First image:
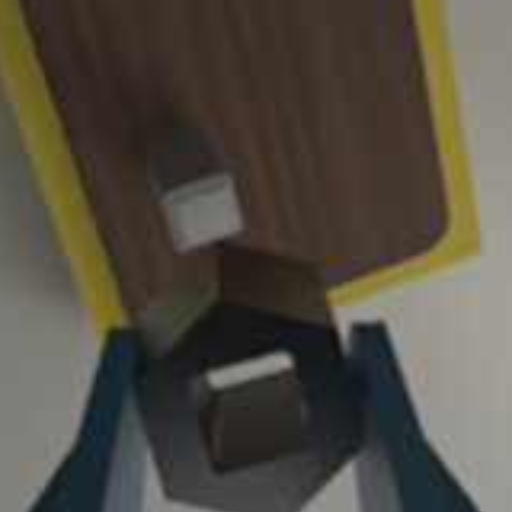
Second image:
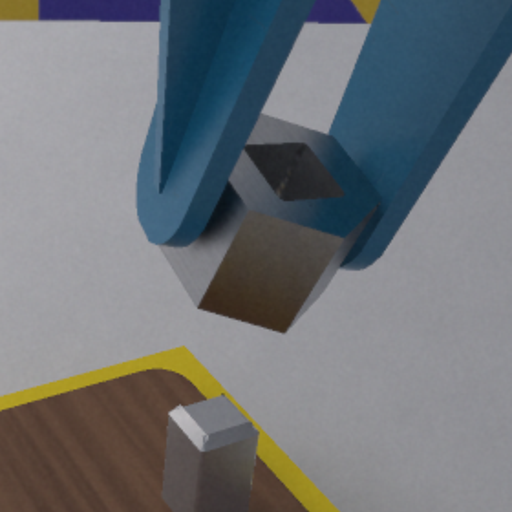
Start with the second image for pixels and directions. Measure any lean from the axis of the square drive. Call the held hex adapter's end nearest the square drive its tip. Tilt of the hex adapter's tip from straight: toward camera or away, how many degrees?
Away, 8.4°
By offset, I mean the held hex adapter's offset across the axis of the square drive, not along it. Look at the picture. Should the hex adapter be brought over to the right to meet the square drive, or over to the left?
left
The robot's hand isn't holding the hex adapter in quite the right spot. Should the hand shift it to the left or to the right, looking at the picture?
It should shift it to the left.
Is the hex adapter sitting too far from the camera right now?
Yes
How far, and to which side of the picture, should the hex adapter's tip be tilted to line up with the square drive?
17.1° to the right
